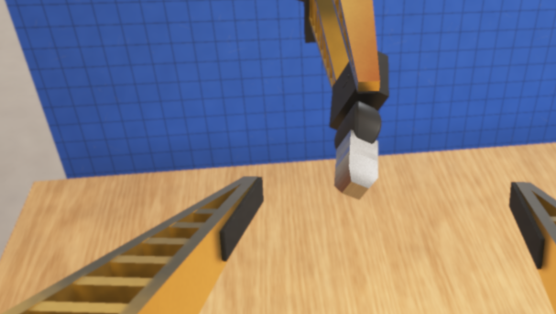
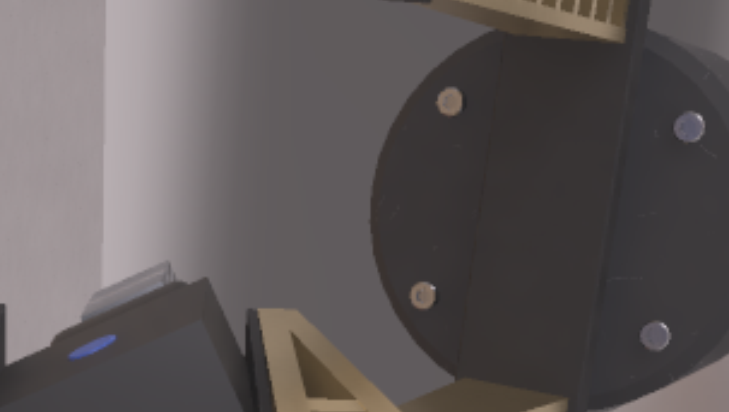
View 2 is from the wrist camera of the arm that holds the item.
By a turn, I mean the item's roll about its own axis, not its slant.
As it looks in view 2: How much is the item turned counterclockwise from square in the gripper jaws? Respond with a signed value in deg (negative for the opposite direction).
+26

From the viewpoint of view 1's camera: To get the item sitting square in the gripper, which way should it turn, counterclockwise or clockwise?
Counterclockwise

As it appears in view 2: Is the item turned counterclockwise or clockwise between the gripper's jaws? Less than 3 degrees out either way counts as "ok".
Counterclockwise
